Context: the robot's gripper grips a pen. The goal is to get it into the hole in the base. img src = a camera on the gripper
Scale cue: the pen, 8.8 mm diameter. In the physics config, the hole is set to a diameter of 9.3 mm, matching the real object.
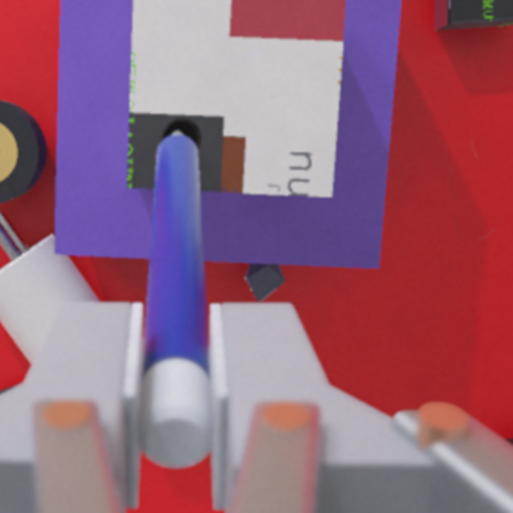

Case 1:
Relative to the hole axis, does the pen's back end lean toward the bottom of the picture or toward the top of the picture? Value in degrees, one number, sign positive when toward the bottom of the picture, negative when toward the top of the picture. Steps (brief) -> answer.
Leading end at (177,132)
50 mm back along its center line: (177,213)
If it were straight, that would be at (178,130)
The difference has a component of 83.2 px toward the bottom of the picture
At about 5.61 px/mm, that's 83.2 / 5.61 = 14.8 mm
Its back end leans asin(14.8 / 50) = 17° that way, so its leading end points toward the top of the picture
Answer: +17

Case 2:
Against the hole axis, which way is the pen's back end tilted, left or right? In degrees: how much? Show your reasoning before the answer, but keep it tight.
Leading end at (177,132)
50 mm back along its center line: (177,213)
If it were straight, that would be at (178,130)
The difference has a component of 0.7 px left
At about 5.57 px/mm, that's 0.7 / 5.57 = 0.1 mm
Its back end leans asin(0.1 / 50) = 0° that way
Answer: 0 degrees

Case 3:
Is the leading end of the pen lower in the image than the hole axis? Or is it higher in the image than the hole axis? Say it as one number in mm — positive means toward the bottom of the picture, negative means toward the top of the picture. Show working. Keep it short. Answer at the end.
Leading end at (177,132), hole at (181,138)
Gap along the axis ≈ 2.4 mm
Pushed straight in, it lands at (177,132)
Its miss has a component of 5.8 px toward the top of the picture
Scale that way ≈ 4.33 px/mm
Offset = 5.8 / 4.33 = 1.3 mm
Answer: -1.3

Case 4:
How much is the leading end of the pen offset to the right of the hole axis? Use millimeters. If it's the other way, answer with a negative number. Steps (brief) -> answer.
Leading end at (177,132), hole at (181,138)
Gap along the axis ≈ 2.4 mm
Pushed straight in, it lands at (177,132)
Its miss has a component of 4.3 px left
Scale that way ≈ 4.27 px/mm
Offset = 4.3 / 4.27 = 1.0 mm
Answer: -1.0

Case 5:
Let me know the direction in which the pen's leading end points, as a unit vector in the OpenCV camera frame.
[0.02, -0.45, 0.89]
